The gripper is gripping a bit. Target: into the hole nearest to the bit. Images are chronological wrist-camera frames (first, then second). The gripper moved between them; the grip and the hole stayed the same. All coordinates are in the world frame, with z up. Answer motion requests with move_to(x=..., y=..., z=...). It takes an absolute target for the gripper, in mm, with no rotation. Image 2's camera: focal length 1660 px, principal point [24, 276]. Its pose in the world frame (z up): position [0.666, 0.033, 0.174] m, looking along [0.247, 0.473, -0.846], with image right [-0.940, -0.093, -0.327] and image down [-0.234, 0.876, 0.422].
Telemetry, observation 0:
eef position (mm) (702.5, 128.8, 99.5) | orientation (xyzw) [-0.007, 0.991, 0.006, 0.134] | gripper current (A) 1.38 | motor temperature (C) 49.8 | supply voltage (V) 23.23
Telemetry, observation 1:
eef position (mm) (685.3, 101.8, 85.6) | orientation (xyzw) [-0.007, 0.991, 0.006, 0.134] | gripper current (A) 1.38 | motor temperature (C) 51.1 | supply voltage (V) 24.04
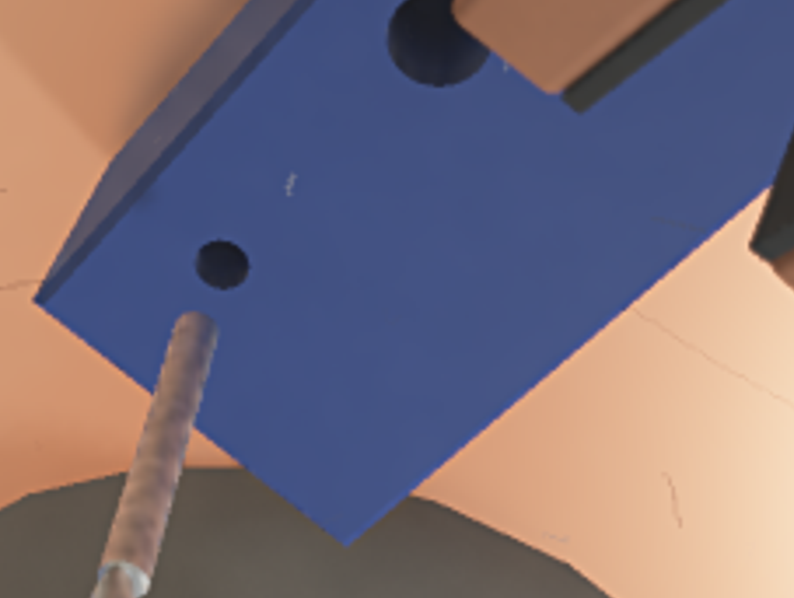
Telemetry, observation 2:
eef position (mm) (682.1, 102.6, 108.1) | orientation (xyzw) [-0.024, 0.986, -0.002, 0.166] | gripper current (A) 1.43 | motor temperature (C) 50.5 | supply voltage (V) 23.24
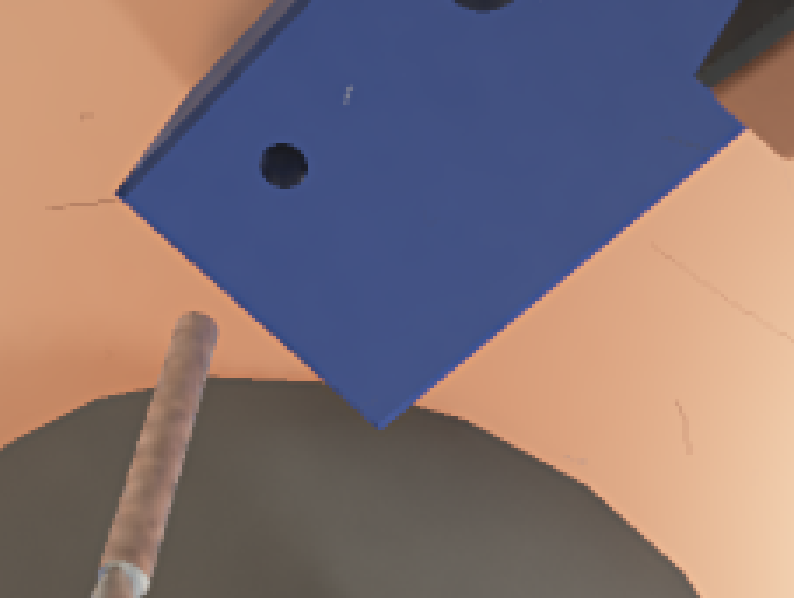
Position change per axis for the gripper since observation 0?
(-20.4, -26.2, 8.6)

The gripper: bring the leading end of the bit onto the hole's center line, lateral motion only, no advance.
move_to(x=681.8, y=101.4, z=108.1)

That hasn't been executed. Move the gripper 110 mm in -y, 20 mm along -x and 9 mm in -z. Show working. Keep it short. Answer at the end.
Now at (682.1, 102.6, 108.1)
Move by (-20.0, -110.0, -9.0)
x: 682.1 - 20.0 = 662.1
y: 102.6 - 110.0 = -7.4
z: 108.1 - 9.0 = 99.1
So: move_to(x=662.1, y=-7.4, z=99.1)
